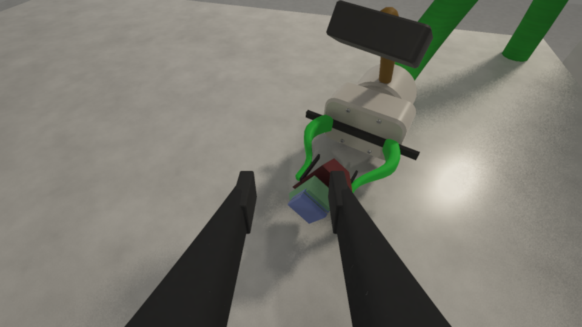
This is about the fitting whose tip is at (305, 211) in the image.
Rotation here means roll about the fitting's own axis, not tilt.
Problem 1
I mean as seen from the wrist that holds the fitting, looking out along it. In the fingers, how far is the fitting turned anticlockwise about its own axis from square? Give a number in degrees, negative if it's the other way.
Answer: 30
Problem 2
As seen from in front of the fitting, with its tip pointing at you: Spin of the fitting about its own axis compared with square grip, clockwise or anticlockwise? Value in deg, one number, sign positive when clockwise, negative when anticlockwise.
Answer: 30
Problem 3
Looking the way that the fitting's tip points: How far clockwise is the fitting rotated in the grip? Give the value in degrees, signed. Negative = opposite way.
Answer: -30
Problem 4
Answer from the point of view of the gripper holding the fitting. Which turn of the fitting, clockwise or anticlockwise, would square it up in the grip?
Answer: Clockwise
